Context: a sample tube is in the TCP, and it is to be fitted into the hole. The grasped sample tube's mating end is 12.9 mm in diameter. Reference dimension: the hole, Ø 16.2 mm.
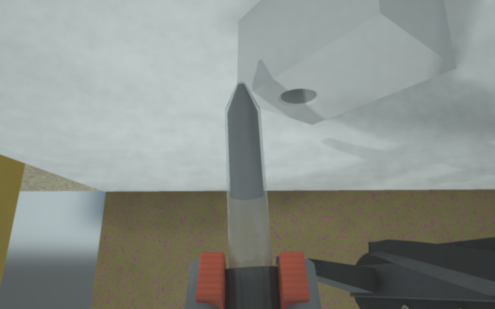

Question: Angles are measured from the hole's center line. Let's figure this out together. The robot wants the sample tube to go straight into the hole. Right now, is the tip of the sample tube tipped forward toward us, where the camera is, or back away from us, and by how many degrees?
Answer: Back away from us, 5 degrees.
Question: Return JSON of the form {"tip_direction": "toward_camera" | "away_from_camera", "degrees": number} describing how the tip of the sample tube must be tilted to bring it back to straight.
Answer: {"tip_direction": "toward_camera", "degrees": 5}
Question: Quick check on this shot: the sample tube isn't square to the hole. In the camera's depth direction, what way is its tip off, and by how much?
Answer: Away from the camera, 5°
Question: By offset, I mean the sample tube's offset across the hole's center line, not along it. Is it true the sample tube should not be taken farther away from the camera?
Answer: No
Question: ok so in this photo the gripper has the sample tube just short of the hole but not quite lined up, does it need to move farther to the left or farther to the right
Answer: farther to the right
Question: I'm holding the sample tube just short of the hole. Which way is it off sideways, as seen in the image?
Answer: Left.
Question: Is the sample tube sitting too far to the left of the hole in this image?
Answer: Yes
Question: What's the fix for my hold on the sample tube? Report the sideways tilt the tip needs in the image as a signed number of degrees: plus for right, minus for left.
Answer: 4°
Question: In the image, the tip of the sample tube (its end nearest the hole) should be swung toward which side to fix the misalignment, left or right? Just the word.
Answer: right
